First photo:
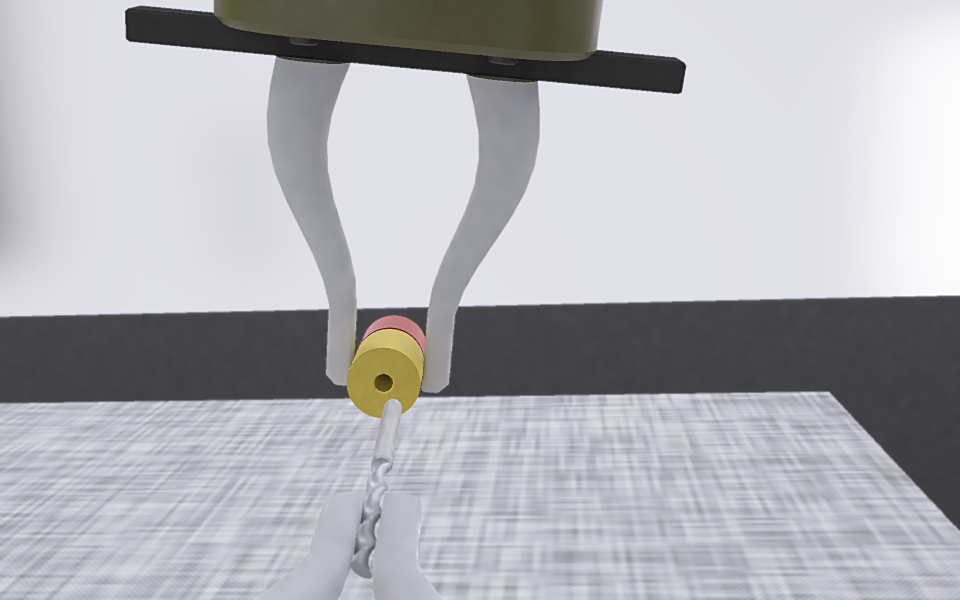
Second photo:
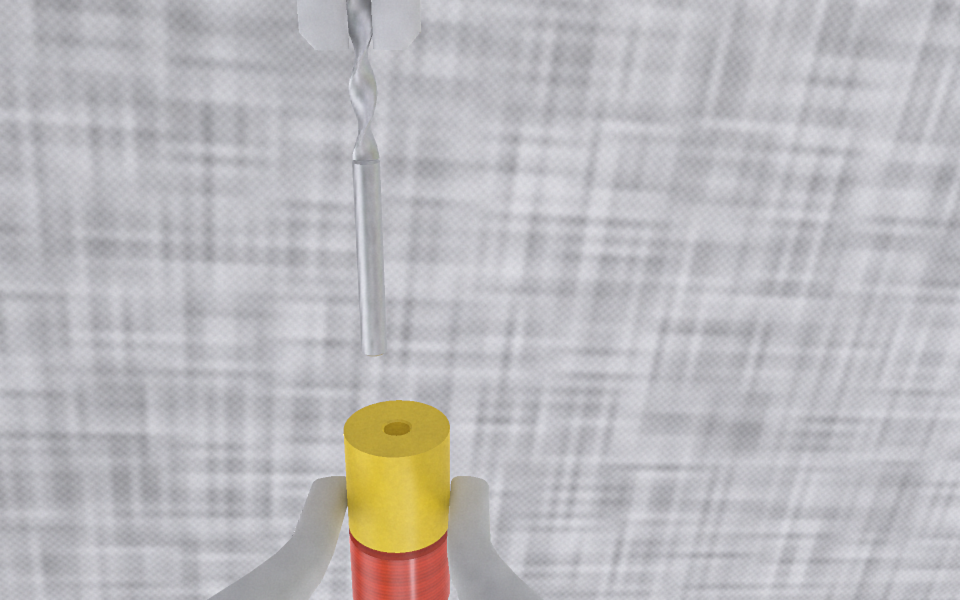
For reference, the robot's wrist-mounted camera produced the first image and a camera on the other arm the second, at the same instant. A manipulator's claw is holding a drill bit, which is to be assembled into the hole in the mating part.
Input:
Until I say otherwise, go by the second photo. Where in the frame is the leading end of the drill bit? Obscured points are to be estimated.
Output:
[374, 352]
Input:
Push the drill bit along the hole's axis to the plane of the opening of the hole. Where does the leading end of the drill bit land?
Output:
[377, 423]
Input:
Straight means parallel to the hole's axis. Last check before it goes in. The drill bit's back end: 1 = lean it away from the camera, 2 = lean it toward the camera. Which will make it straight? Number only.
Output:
2
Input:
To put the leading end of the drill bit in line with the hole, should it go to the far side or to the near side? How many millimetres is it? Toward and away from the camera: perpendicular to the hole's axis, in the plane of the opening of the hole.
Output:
near side, 1.3 mm
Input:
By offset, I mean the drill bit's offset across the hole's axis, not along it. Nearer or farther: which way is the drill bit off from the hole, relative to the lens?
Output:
Farther
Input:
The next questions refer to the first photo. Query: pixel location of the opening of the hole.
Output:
[383, 383]
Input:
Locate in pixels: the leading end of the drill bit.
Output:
[393, 407]
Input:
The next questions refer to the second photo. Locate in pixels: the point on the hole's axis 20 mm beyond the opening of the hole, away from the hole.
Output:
[393, 297]
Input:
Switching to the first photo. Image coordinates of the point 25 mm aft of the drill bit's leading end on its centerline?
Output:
[382, 460]
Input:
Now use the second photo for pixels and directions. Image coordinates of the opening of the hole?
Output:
[396, 427]
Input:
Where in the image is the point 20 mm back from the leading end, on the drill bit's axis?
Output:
[368, 211]
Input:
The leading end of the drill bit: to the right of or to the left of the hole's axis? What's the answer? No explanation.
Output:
left
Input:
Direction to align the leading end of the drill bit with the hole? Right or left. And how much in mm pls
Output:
right, 2.8 mm
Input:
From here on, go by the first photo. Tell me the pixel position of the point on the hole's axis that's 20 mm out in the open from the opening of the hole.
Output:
[373, 415]
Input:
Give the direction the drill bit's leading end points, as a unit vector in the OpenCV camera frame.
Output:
[-0.02, -0.25, 0.97]
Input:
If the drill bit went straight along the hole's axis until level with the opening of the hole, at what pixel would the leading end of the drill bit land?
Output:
[397, 389]
